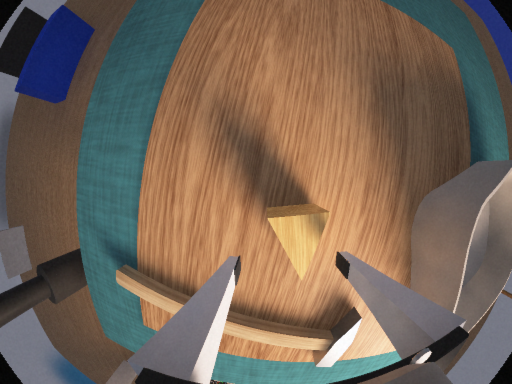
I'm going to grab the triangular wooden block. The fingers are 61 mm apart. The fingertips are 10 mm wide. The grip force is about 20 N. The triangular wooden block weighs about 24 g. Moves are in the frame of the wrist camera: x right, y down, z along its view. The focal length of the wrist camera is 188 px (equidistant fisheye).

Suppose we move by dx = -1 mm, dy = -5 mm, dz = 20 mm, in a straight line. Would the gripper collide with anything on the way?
No

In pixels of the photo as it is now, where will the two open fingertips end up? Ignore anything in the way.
(240, 246) and (324, 244)

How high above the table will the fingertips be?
28 mm

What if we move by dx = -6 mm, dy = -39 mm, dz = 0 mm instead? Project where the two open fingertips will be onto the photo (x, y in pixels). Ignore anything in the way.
(230, 201) and (331, 199)

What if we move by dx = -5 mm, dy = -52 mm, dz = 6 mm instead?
(233, 180) and (328, 178)

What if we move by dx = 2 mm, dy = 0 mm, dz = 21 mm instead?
(245, 252) and (326, 248)

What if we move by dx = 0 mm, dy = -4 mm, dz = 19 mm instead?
(242, 247) and (326, 244)
